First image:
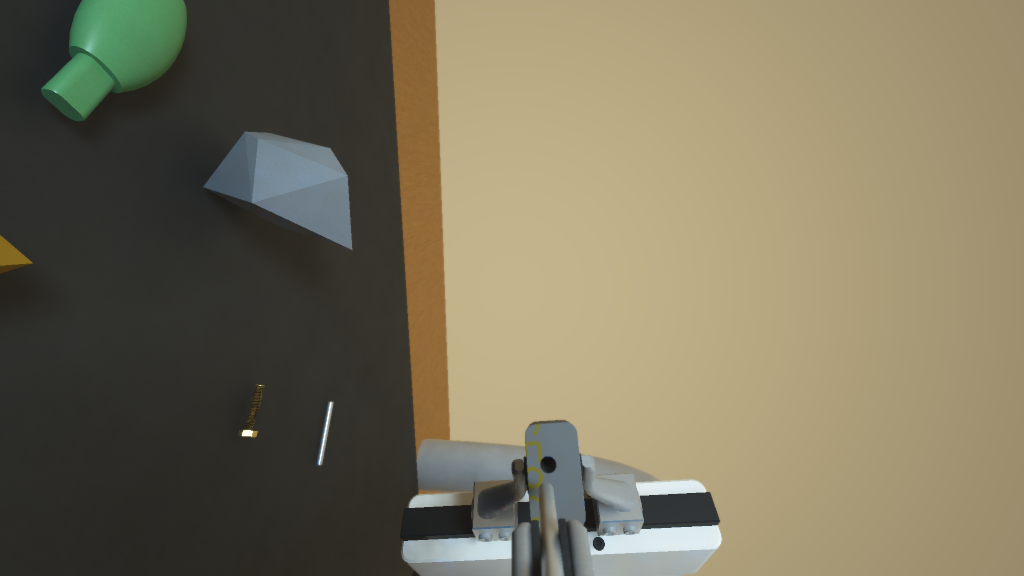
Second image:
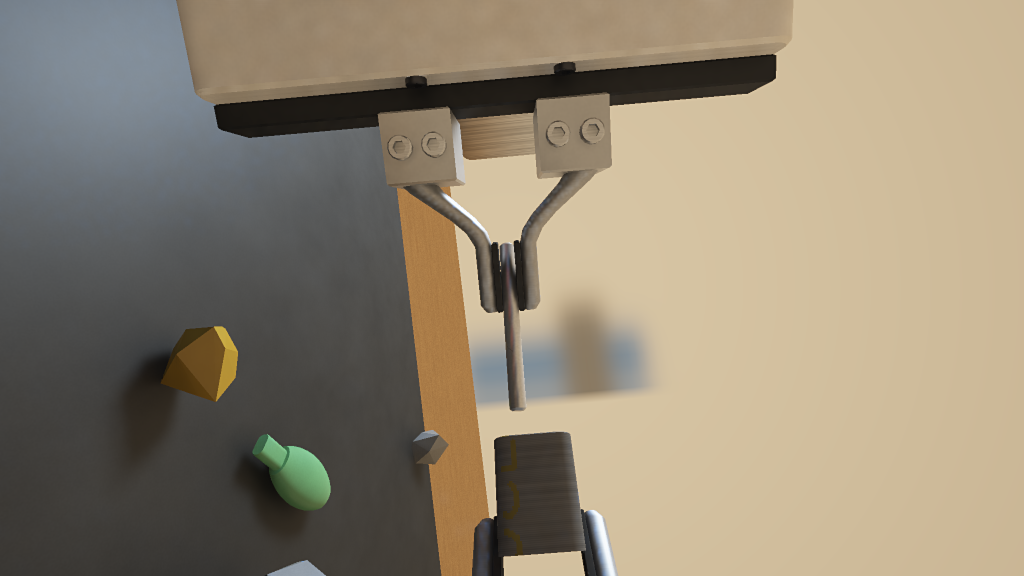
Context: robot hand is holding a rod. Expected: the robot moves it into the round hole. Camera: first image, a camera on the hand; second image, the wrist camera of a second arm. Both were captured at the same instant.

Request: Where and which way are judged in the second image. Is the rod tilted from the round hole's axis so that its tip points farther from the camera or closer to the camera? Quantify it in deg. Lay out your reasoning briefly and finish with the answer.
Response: Tip at (518, 410)
30 mm back along its center line: (510, 297)
If it were straight, that would be at (510, 306)
The difference has a component of 10.1 px closer to the camera
At about 1.81 px/mm, that's 10.1 / 1.81 = 5.6 mm
Its tail end leans asin(5.6 / 30) = 11° that way, so its tip points farther from the camera
=> farther, 11 deg
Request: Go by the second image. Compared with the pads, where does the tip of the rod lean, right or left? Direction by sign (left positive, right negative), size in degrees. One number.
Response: 0
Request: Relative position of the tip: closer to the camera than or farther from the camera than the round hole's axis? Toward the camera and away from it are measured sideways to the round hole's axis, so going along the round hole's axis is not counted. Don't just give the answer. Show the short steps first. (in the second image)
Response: Tip at (518, 410), round hole at (526, 451)
Gap along the axis ≈ 8.6 mm
Pushed straight in, it lands at (520, 447)
Its miss has a component of 4.6 px closer to the camera
Scale that way ≈ 0.86 px/mm
Offset = 4.6 / 0.86 = 5.3 mm
=> closer
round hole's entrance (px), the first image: (548, 464)
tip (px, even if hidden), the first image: (545, 489)
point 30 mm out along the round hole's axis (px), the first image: (549, 481)
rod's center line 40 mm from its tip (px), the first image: (552, 570)
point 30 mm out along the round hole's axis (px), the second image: (517, 341)
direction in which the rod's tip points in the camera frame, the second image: [0.07, 0.93, -0.37]
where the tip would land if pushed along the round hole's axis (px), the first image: (545, 483)
